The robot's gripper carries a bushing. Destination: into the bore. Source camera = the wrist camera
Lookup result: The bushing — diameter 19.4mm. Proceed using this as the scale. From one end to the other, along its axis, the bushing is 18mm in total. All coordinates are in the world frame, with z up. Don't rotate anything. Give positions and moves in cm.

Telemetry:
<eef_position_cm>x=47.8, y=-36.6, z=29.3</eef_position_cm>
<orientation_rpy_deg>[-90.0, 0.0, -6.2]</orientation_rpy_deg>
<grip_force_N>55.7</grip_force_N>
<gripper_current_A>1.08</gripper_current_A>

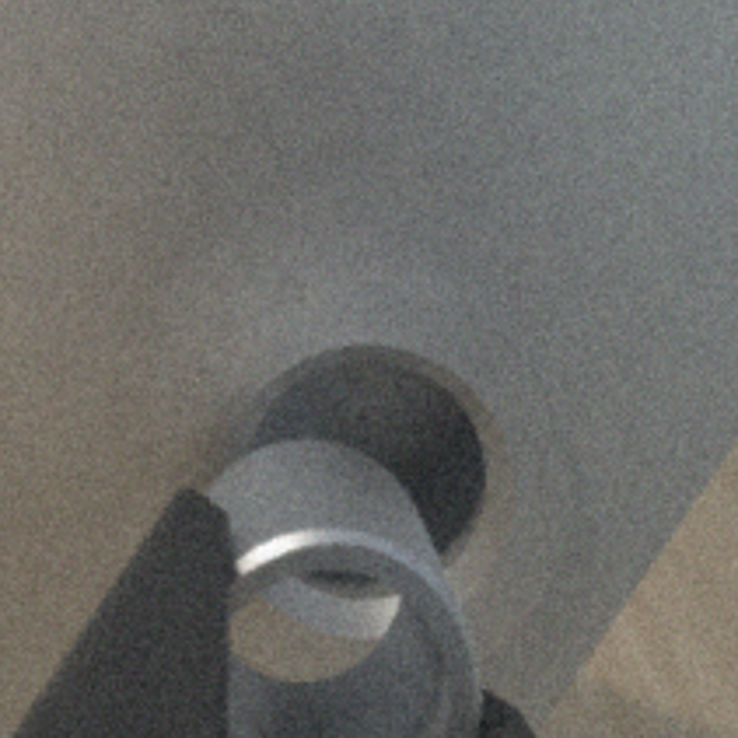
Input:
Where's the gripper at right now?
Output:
x=47.8, y=-36.6, z=29.3
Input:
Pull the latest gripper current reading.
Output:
1.08 A
